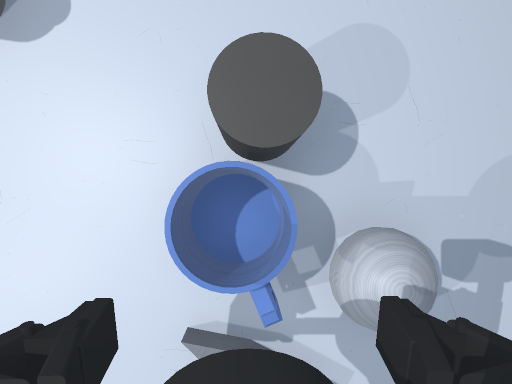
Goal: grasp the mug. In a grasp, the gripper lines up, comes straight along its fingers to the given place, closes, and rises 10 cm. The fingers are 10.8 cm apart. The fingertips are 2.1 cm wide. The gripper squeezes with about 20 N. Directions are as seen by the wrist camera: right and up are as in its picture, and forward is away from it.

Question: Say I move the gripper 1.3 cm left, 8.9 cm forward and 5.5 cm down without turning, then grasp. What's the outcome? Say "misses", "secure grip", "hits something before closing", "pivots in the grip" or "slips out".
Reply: misses

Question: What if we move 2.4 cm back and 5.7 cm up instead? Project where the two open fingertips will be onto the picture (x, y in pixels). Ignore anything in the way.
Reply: (89, 184) and (401, 184)

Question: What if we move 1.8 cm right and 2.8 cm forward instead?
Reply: (174, 302) and (394, 301)

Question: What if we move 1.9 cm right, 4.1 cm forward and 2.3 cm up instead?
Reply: (184, 250) and (388, 249)

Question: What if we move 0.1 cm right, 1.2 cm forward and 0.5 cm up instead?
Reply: (129, 303) and (371, 301)
